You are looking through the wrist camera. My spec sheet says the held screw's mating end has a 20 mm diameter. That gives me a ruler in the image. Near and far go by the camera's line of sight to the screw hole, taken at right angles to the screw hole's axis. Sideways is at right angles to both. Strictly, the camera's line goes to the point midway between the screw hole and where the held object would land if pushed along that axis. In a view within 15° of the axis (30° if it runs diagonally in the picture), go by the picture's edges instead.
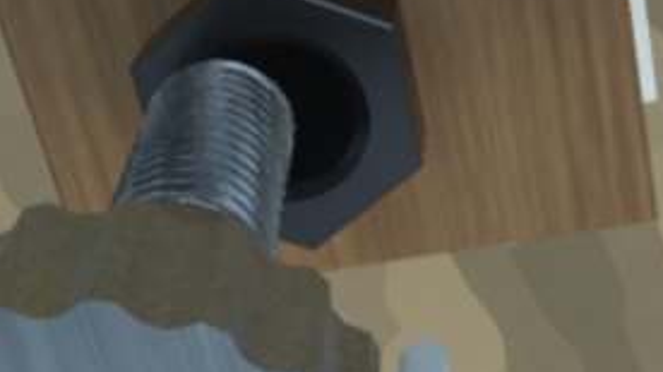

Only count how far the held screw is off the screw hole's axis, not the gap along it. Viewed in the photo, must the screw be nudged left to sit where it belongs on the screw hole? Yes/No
No
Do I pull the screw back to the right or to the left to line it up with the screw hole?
right
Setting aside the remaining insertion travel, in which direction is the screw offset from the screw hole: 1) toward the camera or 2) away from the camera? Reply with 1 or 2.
2
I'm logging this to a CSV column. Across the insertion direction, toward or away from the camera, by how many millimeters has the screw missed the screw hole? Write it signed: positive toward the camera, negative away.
-3.0
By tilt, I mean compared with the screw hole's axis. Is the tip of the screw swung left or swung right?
It's swung left.
